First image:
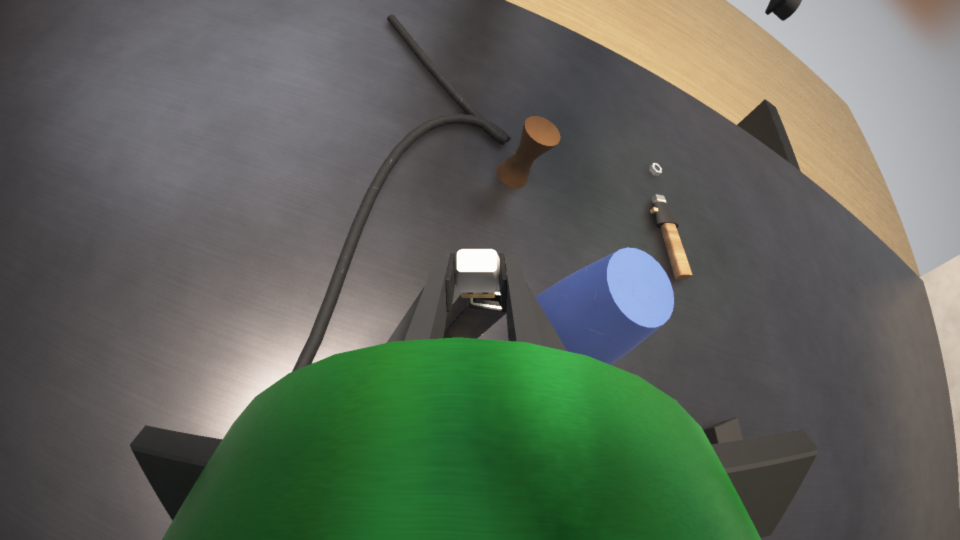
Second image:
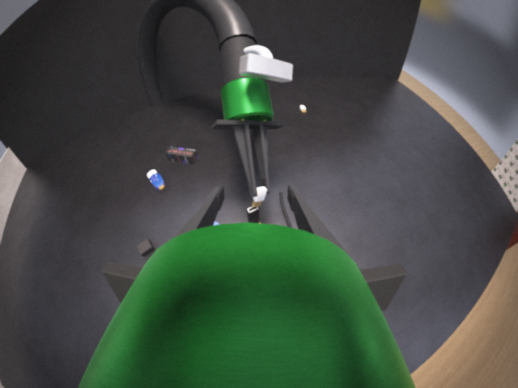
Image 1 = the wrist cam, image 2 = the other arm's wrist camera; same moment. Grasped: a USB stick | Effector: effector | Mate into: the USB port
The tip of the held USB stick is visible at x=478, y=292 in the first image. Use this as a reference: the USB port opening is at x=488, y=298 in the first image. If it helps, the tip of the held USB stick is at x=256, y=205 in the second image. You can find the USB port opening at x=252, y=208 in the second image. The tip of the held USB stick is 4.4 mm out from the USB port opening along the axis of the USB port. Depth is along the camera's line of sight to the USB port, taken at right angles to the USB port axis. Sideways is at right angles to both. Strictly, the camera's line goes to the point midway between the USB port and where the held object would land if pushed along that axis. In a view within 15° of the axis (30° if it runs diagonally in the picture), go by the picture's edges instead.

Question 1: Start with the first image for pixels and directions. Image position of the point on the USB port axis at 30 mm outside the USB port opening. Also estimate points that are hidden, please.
x=522, y=264
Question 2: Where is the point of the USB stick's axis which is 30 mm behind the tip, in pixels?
x=476, y=261
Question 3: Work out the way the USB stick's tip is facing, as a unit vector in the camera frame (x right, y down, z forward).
[0.00, 0.35, 0.94]
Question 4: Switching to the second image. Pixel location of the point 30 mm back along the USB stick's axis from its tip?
x=261, y=189
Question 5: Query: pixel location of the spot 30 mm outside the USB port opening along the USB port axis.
x=251, y=196
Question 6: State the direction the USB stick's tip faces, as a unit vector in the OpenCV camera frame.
[-0.25, 0.74, 0.62]
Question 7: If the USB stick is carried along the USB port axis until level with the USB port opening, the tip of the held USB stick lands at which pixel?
x=256, y=207
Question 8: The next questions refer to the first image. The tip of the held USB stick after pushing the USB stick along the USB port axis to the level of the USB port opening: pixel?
x=474, y=296
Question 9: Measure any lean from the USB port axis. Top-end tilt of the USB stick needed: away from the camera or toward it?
The top end needs tilting 18.2° away from the camera.
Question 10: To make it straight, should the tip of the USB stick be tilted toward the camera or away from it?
The tip should be tilted 18.2° toward the camera.
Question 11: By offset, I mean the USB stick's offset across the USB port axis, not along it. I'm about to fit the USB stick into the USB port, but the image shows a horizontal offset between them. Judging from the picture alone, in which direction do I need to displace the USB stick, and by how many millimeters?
Right, 4 mm.
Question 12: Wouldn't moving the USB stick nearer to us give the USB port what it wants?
No
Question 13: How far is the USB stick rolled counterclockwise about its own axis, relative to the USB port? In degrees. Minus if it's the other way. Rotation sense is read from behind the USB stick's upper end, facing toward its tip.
1.1
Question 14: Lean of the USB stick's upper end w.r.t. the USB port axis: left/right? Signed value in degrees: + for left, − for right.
12.0
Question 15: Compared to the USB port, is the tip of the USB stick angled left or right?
Right.
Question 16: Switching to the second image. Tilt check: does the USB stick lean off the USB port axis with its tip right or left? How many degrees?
left, 16.3°
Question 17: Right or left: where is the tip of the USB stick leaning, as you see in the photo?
left
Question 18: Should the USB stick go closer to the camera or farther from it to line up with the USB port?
Closer
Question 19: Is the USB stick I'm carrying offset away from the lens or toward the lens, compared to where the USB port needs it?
It's offset away from the lens.
